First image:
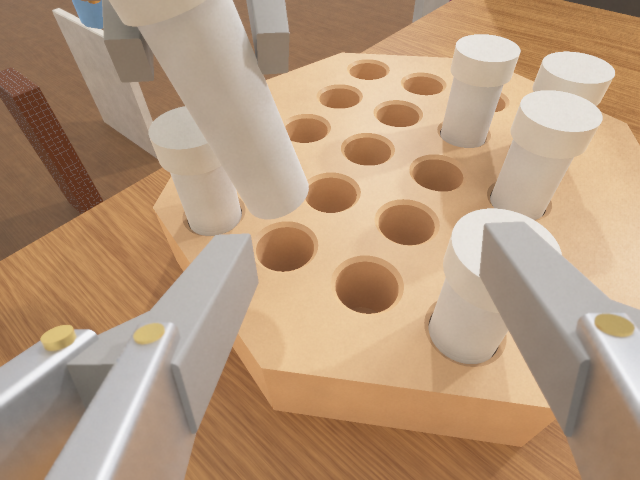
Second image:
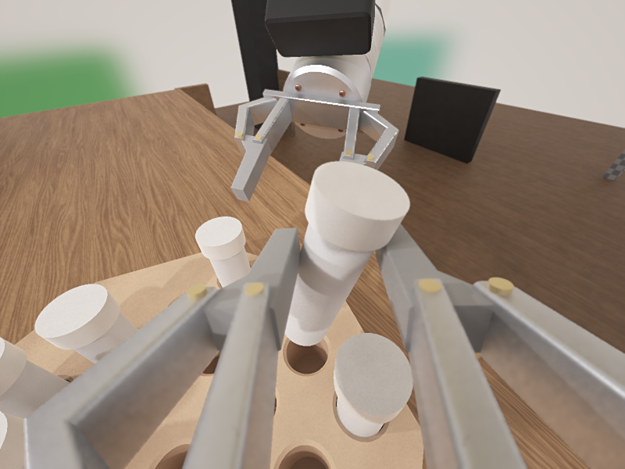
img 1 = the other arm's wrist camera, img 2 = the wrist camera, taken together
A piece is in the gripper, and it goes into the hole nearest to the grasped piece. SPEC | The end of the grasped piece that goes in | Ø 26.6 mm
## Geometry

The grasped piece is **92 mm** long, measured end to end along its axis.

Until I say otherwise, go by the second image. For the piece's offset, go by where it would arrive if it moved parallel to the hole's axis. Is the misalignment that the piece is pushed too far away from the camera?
Yes

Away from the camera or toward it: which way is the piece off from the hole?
away

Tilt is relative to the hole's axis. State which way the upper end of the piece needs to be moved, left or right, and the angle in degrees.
Left, 14 degrees

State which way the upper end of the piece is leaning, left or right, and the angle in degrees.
Right, 14 degrees

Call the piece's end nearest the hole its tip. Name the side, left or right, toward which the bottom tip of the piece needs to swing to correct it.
right

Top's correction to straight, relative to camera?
3° away from the camera.

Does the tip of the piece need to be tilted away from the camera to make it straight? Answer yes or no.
no
